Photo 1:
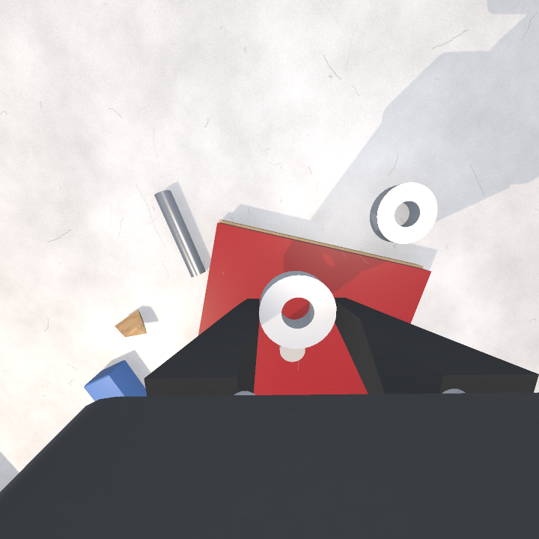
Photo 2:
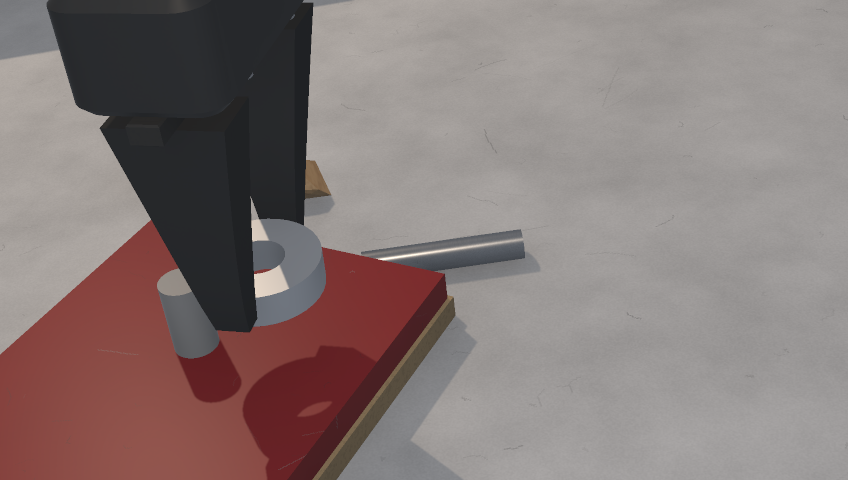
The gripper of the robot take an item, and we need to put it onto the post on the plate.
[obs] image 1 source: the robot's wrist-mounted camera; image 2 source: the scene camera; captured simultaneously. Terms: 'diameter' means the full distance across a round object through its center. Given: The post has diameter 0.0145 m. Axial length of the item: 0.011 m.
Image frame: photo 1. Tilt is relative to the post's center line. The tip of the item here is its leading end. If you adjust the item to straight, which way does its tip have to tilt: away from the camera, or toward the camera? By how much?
Toward the camera, 2 degrees
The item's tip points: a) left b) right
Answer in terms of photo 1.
a
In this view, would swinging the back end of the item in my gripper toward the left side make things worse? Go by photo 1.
No
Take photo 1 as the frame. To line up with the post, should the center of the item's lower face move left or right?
left
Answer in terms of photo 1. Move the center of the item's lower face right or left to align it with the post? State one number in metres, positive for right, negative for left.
-0.0063
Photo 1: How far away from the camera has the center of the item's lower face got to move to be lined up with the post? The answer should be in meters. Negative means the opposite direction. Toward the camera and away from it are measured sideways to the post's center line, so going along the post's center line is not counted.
0.0272
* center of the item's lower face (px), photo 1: (294, 305)
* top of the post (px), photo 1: (292, 350)
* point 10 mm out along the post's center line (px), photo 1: (294, 361)
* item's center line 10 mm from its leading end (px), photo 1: (297, 312)
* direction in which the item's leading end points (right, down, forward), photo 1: [-0.03, -0.18, 0.98]
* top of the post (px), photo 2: (180, 281)
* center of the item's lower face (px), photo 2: (263, 285)
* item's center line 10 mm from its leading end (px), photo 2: (258, 259)
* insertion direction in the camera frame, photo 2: [0.10, 0.82, 0.57]
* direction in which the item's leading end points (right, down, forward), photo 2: [0.07, 0.79, 0.60]
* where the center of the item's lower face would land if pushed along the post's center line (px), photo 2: (264, 288)
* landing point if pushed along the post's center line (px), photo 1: (294, 304)
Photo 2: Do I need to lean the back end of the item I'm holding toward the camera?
No.
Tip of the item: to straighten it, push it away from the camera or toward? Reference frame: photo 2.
Toward
